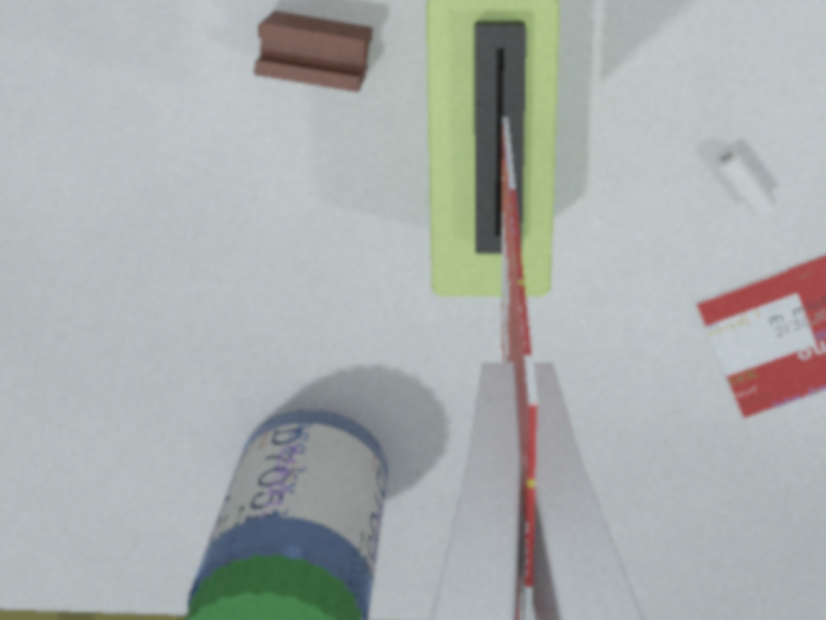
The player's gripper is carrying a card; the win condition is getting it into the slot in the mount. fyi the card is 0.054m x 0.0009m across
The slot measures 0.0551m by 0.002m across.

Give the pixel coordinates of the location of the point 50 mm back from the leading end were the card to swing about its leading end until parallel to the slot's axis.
[514, 383]
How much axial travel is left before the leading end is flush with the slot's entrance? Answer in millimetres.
39.5 mm
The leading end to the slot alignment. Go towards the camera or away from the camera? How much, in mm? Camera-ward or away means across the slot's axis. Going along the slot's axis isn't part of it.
Towards, 3.5 mm
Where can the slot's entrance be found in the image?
[499, 145]
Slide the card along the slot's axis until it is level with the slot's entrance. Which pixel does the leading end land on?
[499, 157]
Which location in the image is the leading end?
[504, 229]
